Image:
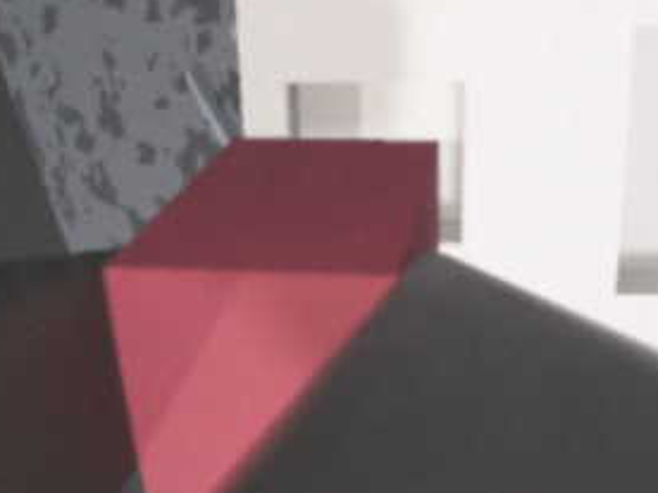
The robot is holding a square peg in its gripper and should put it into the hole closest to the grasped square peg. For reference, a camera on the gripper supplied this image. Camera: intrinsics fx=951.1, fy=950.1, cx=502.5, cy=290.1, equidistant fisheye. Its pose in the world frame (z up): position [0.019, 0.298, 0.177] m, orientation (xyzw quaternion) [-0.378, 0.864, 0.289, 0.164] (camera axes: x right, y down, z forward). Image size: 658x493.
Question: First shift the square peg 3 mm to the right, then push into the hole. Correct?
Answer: No. Tilt the square peg's tail end 5° to the right, pivoting on its leading end. Then make that move, and slide it straight in.
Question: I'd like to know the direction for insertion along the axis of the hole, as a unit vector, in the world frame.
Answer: [0.43, 0.34, -0.83]
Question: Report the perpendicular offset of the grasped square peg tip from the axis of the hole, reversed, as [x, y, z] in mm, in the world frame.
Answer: [-2.6, -0.9, -1.7]
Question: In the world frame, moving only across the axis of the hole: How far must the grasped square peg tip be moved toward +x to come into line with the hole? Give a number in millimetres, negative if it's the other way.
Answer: -3
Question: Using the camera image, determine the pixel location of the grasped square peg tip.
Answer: (338, 236)
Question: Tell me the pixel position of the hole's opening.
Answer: (376, 165)
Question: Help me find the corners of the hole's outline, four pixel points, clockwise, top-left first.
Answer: (287, 83), (464, 81), (462, 244), (296, 245)
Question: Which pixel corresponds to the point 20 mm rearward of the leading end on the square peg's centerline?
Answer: (304, 305)
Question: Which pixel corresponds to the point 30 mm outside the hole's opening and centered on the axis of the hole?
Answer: (362, 242)
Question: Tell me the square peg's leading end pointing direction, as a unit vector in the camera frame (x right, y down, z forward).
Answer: [0.03, -0.42, 0.90]
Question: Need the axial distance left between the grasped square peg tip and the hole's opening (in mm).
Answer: 30
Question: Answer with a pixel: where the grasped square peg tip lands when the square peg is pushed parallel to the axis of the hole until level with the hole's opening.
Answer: (357, 160)
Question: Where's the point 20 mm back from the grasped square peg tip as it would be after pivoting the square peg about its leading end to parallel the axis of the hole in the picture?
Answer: (320, 309)
